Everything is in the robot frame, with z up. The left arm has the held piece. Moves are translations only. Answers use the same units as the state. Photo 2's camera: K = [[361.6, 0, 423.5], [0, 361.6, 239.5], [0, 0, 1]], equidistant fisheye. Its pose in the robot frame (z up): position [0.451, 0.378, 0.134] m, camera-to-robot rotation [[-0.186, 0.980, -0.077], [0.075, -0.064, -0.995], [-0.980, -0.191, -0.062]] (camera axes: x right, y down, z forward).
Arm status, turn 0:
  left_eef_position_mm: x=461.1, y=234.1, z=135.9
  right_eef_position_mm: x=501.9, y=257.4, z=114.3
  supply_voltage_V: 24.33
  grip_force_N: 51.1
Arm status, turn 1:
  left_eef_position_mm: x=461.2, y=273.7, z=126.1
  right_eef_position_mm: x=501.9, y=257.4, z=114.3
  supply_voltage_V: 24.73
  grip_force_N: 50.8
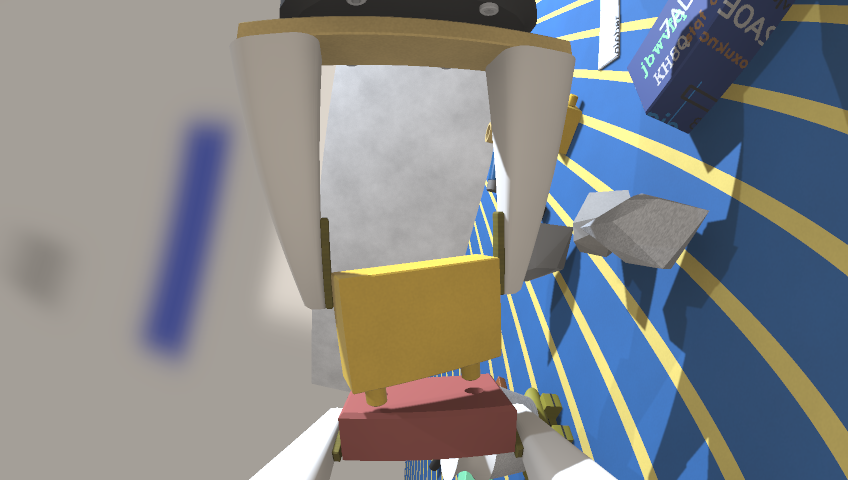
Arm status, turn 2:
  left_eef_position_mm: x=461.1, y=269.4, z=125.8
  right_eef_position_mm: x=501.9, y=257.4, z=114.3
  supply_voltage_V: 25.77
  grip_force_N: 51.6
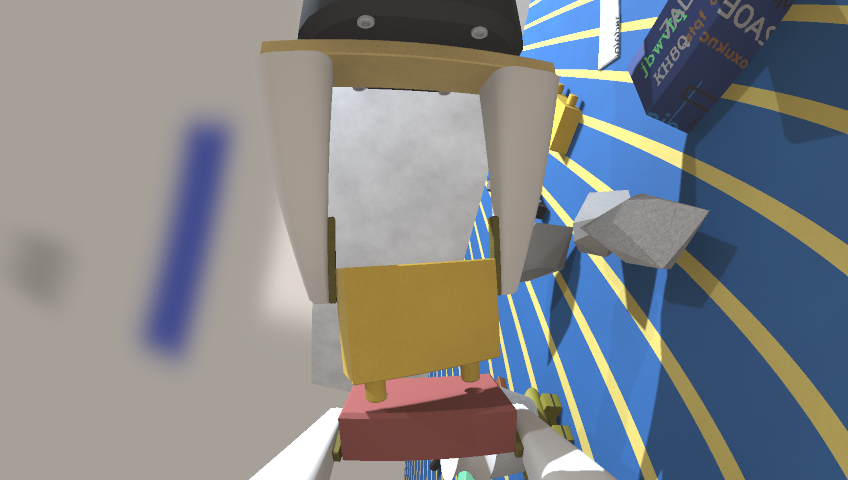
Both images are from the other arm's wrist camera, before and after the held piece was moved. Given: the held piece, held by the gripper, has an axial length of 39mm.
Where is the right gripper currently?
x=501.9, y=257.4, z=114.3
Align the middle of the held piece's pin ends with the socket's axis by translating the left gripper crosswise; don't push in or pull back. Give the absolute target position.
x=461.0, y=261.7, z=125.3
